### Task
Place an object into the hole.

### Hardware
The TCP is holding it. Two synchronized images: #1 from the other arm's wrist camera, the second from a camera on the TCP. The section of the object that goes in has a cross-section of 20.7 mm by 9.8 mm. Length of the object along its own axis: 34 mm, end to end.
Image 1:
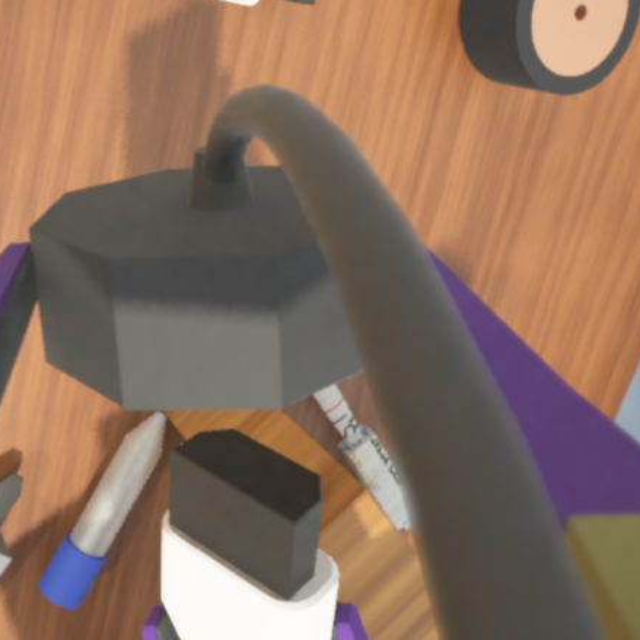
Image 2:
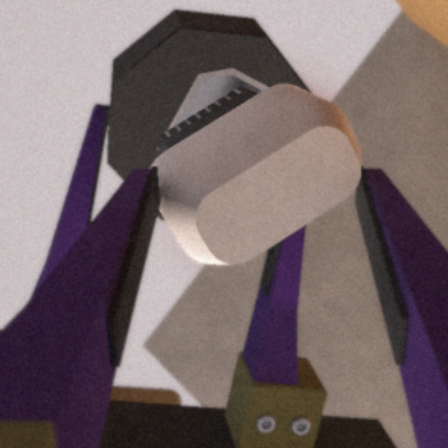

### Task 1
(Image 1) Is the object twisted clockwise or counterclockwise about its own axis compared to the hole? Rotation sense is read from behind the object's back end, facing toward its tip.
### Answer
Clockwise
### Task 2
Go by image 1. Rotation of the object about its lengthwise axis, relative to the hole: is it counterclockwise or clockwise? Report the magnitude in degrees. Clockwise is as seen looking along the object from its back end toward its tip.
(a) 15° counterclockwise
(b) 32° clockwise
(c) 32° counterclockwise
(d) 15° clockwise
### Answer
b
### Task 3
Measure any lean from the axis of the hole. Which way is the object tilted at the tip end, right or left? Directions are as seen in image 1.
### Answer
Right
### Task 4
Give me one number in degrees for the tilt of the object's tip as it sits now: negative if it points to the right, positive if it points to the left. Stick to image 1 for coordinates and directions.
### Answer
-5°
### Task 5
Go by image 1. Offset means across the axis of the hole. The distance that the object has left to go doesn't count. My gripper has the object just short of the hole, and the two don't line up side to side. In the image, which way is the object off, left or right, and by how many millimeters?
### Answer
Right, 2.2 mm
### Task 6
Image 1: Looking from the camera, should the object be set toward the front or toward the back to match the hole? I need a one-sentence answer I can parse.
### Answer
It should be set toward the front.
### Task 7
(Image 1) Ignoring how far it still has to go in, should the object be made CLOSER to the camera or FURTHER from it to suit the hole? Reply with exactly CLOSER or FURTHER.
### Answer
CLOSER
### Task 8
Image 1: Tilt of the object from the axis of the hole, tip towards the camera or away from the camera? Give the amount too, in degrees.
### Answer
8° towards
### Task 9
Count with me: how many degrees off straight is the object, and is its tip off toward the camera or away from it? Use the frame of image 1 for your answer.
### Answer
8 degrees, toward the camera.
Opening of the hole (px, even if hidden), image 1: [228, 333]
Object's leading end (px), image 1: [253, 466]
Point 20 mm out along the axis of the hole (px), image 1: [236, 481]
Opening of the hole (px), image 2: [208, 127]
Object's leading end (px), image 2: [215, 136]
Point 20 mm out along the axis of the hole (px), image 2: [221, 167]
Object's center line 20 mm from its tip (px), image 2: [249, 167]
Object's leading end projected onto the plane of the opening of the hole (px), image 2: [202, 97]
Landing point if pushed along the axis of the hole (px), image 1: [246, 316]
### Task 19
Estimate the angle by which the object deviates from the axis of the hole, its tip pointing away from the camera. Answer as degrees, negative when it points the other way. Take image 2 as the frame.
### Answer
5
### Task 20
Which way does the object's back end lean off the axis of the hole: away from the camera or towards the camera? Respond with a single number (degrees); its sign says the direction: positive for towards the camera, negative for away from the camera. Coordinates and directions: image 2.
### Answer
5
